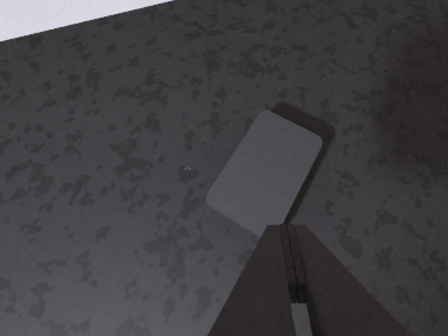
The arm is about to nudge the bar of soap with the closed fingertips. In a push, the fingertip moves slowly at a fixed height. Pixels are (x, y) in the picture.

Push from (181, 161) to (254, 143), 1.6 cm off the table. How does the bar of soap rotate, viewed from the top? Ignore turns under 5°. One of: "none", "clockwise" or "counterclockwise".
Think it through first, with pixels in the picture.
In the picture, it goes mostly right.
The center of mass is at (266, 174).
The push's line passes above the center of mass.
Pushing right, above the center of mass, turns it clockwise.
Answer: clockwise
